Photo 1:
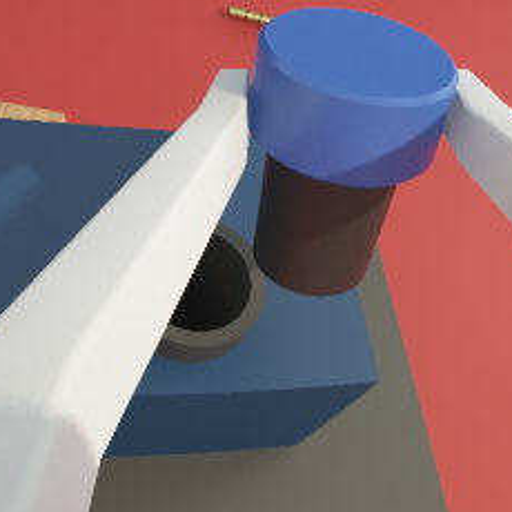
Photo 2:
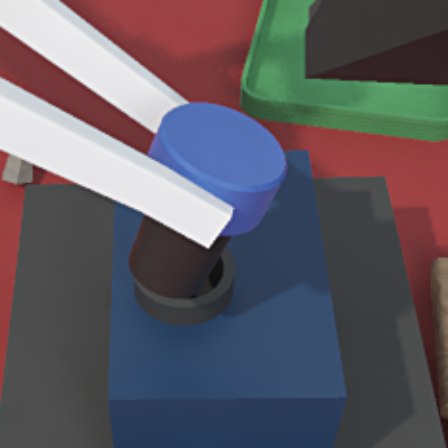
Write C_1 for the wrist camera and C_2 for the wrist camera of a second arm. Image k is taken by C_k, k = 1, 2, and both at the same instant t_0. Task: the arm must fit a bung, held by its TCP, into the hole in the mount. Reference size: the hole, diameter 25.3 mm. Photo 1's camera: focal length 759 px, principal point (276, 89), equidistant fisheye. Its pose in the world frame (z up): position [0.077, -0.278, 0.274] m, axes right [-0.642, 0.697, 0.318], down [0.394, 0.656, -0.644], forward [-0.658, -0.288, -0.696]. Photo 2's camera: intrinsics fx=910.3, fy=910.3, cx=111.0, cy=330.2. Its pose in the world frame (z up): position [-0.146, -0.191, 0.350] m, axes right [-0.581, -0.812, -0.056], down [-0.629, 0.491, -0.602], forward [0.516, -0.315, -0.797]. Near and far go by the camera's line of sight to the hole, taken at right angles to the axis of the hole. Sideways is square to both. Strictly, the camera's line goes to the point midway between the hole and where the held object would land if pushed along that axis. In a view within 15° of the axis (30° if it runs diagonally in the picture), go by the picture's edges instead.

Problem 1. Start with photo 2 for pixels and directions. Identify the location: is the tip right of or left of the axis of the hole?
left

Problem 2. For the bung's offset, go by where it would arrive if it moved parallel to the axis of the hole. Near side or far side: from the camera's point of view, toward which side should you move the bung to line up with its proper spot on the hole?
Far side

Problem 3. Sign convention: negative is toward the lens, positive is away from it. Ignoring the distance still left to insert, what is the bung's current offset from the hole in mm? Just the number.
-18.0

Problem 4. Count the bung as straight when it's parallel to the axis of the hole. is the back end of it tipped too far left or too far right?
right

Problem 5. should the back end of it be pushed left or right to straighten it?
left

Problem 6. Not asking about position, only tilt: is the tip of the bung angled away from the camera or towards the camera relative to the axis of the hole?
towards

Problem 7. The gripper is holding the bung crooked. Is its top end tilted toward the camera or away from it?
away

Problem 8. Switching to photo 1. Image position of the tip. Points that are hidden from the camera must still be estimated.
(310, 255)

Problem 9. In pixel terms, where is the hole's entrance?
(194, 277)

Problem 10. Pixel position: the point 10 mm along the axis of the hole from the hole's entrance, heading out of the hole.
(206, 255)

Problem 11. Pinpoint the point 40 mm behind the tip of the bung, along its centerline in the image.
(353, 77)

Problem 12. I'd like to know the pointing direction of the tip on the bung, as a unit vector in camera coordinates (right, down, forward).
[-0.16, 0.86, 0.48]

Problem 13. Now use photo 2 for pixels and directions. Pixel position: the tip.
(166, 269)

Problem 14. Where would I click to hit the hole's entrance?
(183, 267)

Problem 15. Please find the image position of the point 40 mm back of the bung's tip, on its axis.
(217, 160)

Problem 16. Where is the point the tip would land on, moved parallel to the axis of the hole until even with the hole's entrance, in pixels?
(166, 312)

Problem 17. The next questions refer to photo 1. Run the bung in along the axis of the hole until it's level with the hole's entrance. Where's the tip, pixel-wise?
(277, 299)

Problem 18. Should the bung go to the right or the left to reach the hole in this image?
The left

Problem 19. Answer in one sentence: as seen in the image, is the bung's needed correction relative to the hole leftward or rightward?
Its needed correction is leftward.
